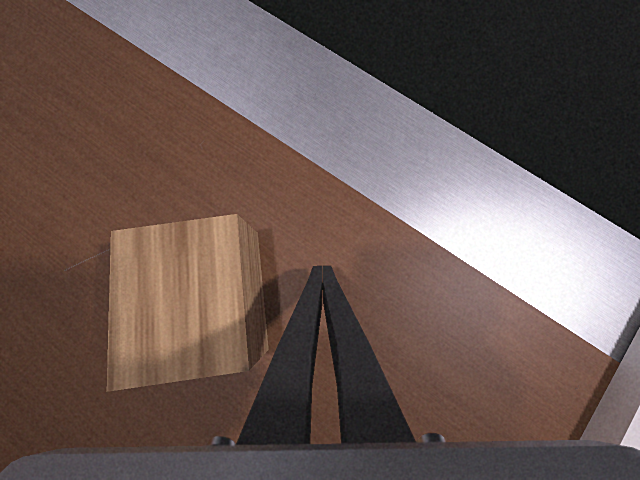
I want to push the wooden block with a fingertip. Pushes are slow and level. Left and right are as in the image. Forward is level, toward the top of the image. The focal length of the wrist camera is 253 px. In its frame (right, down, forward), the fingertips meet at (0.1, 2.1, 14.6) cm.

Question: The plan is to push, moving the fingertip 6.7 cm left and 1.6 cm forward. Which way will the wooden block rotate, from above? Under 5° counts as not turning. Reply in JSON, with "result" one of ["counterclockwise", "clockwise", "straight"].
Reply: {"result": "counterclockwise"}
